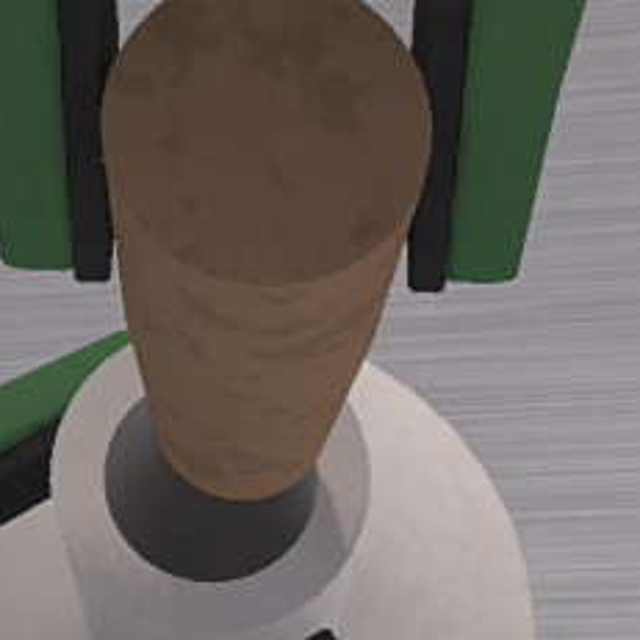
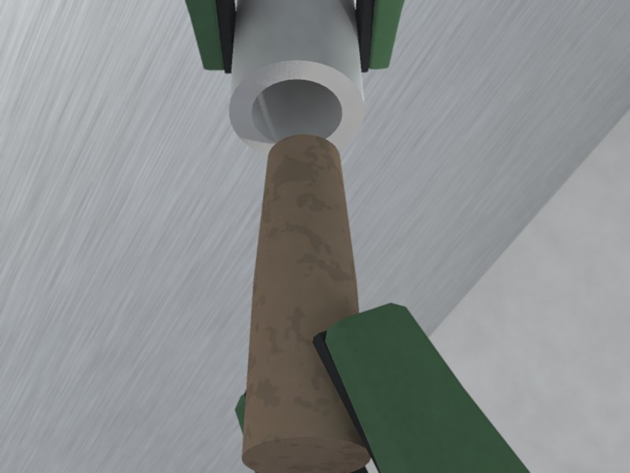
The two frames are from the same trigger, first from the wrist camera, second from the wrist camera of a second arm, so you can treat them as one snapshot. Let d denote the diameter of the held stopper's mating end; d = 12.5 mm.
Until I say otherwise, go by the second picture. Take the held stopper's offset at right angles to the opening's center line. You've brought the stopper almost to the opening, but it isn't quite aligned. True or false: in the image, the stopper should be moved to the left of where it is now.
True
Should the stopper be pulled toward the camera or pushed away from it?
pulled
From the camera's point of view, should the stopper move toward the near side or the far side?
Toward the near side.
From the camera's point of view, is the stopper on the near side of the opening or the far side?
The far side.
